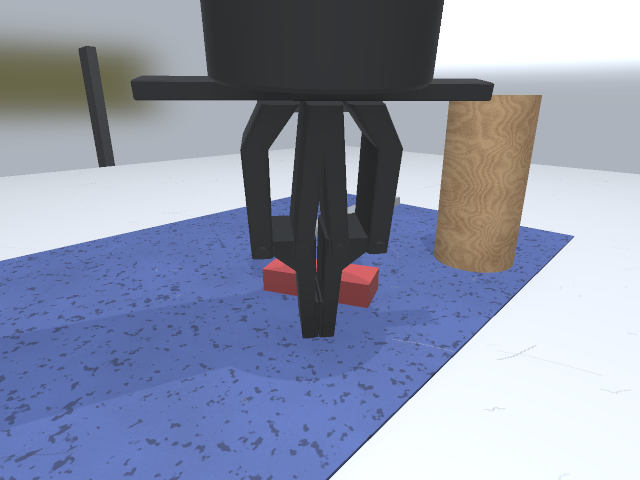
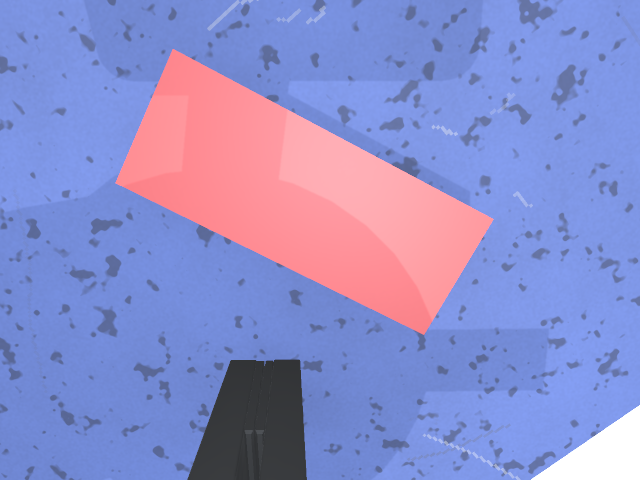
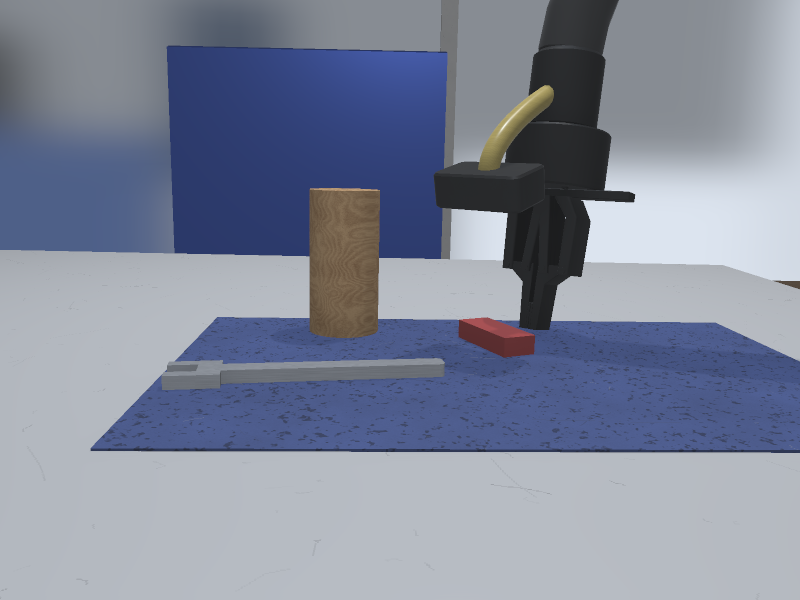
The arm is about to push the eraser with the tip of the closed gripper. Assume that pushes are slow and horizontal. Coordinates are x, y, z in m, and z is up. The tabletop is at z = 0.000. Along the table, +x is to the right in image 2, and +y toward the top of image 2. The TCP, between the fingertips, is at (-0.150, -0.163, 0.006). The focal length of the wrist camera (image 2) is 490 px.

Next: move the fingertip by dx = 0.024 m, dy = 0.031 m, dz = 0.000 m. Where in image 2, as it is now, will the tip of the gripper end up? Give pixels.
(393, 255)

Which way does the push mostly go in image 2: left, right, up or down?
up

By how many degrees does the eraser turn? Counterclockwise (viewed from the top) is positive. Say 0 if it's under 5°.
34
